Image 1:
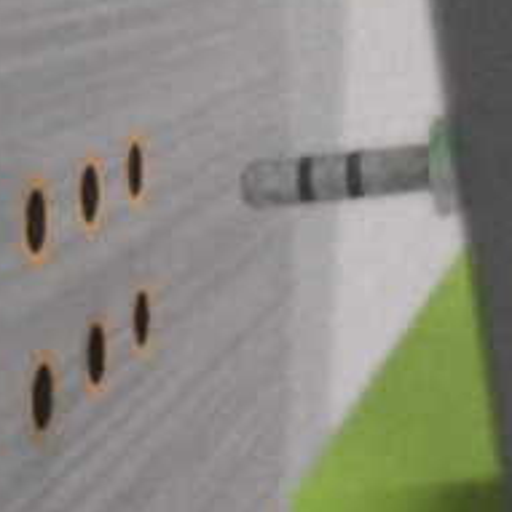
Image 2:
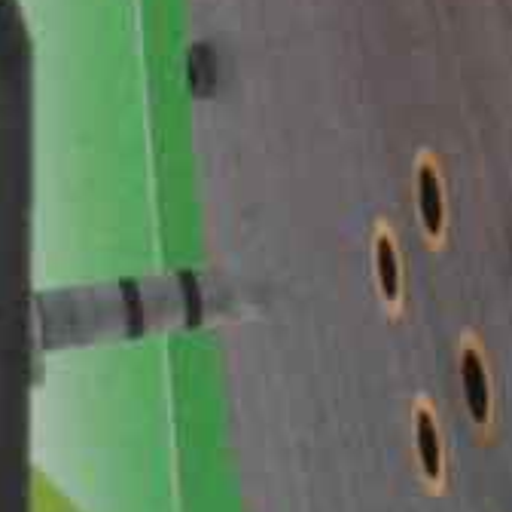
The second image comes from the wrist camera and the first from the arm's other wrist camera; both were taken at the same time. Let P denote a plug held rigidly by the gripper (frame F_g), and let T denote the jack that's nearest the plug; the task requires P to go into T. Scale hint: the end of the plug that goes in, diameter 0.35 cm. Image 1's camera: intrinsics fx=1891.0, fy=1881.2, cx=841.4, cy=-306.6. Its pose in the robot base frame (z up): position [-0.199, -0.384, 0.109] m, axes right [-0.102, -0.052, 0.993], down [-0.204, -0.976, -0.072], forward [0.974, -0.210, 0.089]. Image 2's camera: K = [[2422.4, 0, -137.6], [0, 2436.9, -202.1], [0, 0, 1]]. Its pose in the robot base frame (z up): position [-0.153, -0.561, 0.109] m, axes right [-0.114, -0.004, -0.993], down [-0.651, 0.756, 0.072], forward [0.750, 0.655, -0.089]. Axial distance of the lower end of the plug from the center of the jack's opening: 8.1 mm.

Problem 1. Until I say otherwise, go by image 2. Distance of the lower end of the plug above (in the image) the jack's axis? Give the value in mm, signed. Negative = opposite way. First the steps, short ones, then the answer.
Leading end at [264, 287], jack at [388, 267]
Gap along the axis ≈ 8.1 mm
Pushed straight in, it lands at [398, 274]
Its miss has a component of 8.1 px toward the bottom of the picture
Scale that way ≈ 17.26 px/mm
Offset = 8.1 / 17.26 = 0.5 mm
=> -0.5
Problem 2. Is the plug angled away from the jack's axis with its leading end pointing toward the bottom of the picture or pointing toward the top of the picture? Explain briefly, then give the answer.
Leading end at [264, 287]
10 mm back along its center line: [98, 312]
If it were straight, that would be at [97, 302]
The difference has a component of 10.2 px toward the bottom of the picture
At about 17.59 px/mm, that's 10.2 / 17.59 = 0.6 mm
Its rear end leans asin(0.6 / 10) = 3° that way, so its leading end points toward the top of the picture
=> up
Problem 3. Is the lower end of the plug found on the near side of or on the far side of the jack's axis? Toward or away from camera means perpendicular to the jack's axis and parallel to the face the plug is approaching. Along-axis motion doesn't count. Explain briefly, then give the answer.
Image 2: leading end at [264, 287], jack at [388, 267]
Image 1: leading end at [245, 186], jack at [134, 170]
Let g be the gap along the axis, d the offset away from image 2's camera, and s the offset downward in image 2
s ≈ 0.5 mm
In image 2 it looks 7.3 mm out along the axis: 0.96 g + 0.28 d = 7.3
In image 1 it looks 1.8 mm across the axis (down is positive): -0.98 d - 0.21 s = 1.8
Solving: g = 8.2 mm, d = -1.9 mm
=> near side
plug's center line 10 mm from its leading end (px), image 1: [383, 171]
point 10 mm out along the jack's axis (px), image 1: [273, 157]
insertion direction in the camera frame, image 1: [-0.99, 0.07, -0.09]
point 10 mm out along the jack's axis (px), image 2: [225, 282]
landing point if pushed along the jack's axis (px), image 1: [131, 196]
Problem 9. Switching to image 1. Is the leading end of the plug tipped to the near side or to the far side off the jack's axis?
far side
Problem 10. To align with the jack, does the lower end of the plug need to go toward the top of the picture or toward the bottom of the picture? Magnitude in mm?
up, 1.8 mm
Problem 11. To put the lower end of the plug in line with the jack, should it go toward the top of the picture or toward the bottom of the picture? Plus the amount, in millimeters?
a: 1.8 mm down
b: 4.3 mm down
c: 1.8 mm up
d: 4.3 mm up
c
